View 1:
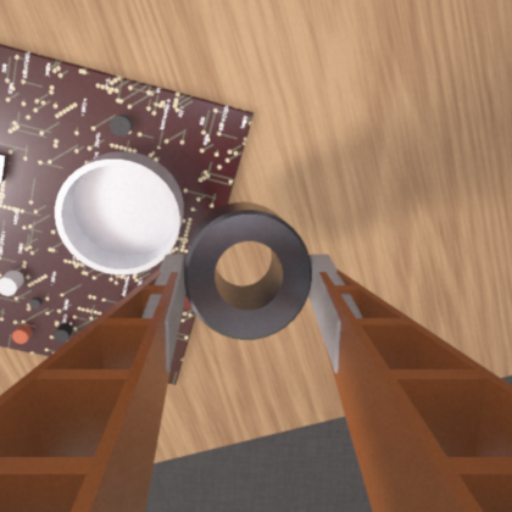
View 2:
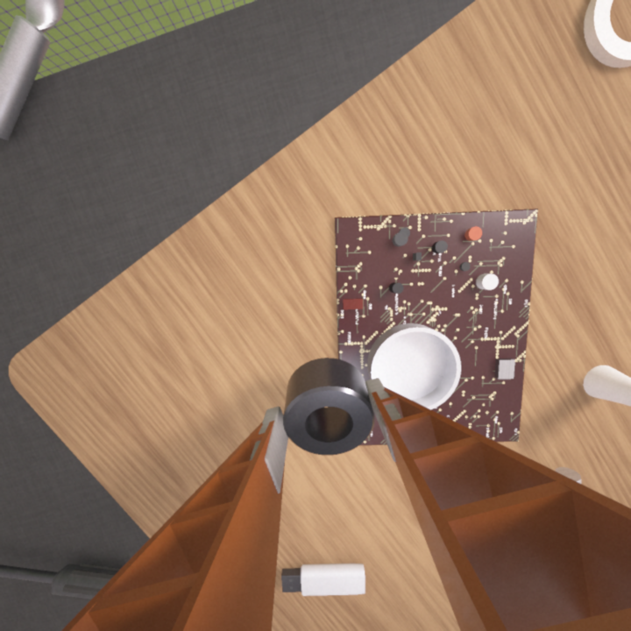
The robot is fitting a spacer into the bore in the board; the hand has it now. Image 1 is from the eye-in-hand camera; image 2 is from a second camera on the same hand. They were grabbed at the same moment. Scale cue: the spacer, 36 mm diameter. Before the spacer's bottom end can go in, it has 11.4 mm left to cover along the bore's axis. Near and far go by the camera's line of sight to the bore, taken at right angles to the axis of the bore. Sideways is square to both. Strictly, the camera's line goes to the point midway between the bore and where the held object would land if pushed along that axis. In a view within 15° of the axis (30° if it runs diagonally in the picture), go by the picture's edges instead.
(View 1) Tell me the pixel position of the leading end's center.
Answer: [242, 256]
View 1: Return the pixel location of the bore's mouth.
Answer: [117, 219]
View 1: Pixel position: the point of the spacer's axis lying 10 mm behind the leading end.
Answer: [245, 265]
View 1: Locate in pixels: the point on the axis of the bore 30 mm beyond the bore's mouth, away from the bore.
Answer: [84, 265]
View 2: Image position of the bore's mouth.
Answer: [416, 371]
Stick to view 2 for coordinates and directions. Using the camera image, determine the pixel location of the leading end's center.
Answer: [326, 391]
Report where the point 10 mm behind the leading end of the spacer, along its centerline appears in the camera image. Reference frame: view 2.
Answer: [327, 406]
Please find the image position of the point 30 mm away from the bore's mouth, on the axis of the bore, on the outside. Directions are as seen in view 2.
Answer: [444, 399]
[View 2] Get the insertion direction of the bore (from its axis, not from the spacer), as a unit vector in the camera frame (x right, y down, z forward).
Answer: [0.01, -0.15, 0.99]
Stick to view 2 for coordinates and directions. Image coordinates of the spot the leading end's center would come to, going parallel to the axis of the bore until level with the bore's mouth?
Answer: [325, 381]
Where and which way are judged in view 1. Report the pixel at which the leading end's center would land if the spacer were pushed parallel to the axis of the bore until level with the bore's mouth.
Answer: [241, 240]
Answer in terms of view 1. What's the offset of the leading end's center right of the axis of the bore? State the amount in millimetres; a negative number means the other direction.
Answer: 44.5
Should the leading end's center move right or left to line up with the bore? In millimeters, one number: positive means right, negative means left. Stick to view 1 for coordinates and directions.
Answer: -44.5
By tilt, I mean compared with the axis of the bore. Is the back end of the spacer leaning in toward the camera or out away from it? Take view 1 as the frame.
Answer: toward
